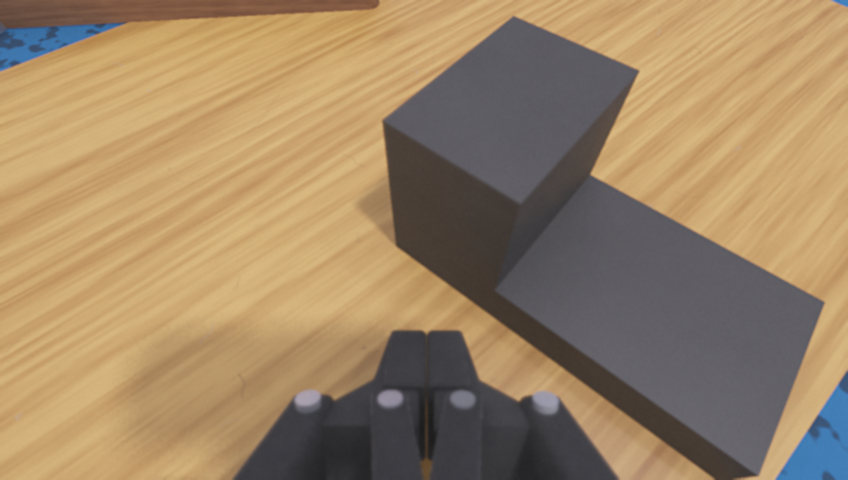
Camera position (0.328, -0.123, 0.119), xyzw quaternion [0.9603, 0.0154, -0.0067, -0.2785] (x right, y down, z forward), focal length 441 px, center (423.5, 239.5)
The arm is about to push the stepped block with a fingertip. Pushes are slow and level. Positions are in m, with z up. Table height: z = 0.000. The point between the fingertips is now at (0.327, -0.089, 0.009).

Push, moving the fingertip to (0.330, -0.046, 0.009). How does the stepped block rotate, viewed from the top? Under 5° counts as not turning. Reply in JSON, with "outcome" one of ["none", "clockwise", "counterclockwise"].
{"outcome": "clockwise"}
